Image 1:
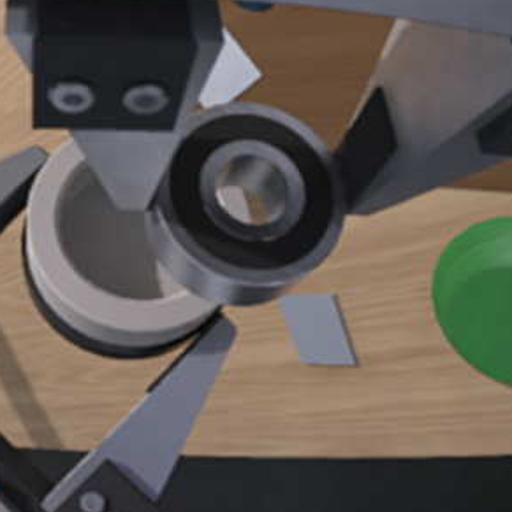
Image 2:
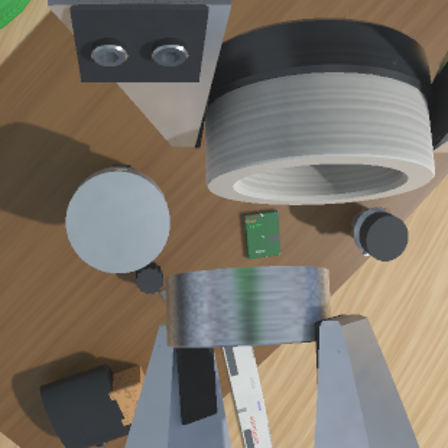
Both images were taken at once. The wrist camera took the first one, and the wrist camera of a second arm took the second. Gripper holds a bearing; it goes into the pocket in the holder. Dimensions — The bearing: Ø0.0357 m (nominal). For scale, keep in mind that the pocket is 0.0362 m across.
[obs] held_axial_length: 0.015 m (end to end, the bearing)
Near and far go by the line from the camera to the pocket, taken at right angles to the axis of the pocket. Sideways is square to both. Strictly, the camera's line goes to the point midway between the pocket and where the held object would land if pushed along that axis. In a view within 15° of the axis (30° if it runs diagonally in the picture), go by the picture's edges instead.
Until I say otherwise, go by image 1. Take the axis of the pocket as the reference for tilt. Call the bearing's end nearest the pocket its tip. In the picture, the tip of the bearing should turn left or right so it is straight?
left

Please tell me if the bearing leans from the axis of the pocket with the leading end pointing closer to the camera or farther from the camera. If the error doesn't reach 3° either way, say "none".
none

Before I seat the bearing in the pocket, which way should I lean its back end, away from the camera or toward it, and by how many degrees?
Away from the camera, by 2 degrees.

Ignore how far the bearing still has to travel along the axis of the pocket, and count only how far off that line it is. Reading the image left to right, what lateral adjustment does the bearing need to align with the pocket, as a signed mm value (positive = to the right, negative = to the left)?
-16.9 mm

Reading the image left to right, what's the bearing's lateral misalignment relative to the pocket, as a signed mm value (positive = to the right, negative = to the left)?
+16.9 mm
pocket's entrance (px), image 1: (141, 219)
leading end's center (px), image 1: (235, 218)
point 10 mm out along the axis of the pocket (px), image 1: (148, 202)
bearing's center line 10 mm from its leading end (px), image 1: (247, 198)
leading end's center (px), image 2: (246, 275)
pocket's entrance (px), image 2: (320, 185)
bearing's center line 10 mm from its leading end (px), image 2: (248, 321)
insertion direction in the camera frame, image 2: [0.00, -0.99, 0.16]
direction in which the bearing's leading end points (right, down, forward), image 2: [-0.02, -0.98, 0.19]
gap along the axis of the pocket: 18.9 mm
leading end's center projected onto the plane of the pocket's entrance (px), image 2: (244, 190)
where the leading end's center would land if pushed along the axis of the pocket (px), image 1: (213, 249)
